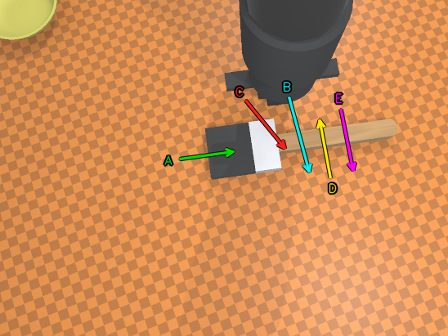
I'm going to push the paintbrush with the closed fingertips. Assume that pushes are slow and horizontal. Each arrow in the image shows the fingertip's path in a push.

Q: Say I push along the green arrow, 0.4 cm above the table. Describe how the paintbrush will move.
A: It slides along with almost no turn.
